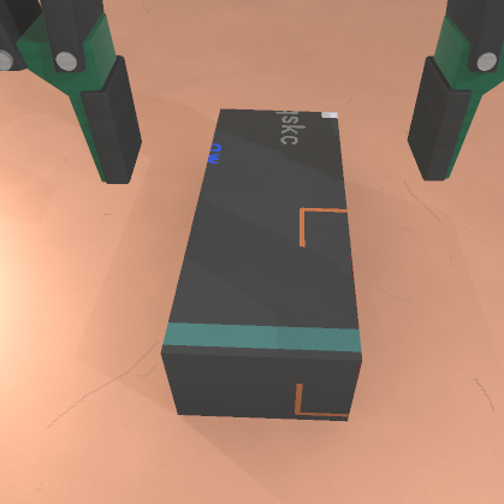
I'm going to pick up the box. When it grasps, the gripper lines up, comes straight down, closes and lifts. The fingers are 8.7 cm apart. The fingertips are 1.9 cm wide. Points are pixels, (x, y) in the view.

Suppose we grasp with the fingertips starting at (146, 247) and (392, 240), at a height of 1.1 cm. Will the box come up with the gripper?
Yes
